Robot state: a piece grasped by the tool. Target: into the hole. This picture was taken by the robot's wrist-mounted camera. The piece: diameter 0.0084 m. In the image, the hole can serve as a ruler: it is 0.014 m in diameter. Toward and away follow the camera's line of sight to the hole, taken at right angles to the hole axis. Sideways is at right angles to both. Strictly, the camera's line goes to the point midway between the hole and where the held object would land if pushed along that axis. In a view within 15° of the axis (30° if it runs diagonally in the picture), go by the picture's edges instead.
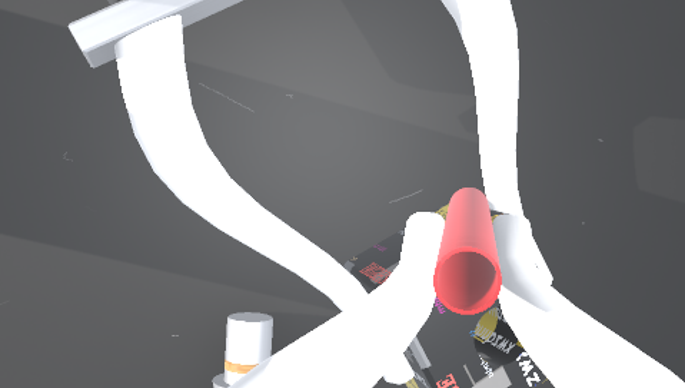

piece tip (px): (469, 207)
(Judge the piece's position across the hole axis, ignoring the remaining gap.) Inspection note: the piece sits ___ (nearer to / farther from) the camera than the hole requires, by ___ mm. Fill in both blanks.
Nearer to, 22.9 mm
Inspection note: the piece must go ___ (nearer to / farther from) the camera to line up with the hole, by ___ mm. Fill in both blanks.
Farther from, 22.9 mm
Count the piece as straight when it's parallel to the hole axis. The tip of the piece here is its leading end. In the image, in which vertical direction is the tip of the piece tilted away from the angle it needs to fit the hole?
Up
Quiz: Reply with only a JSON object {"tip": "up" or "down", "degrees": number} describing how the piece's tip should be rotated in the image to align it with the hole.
{"tip": "down", "degrees": 10.0}
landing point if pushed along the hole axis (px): (455, 203)
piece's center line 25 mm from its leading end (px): (468, 222)
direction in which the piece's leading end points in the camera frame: [-0.02, -0.15, 0.99]
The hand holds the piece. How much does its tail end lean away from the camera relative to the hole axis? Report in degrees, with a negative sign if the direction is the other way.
-20.0
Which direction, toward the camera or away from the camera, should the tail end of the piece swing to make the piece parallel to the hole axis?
away
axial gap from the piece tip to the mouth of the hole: 7.6 mm
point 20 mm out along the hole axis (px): (541, 357)
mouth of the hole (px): (501, 335)
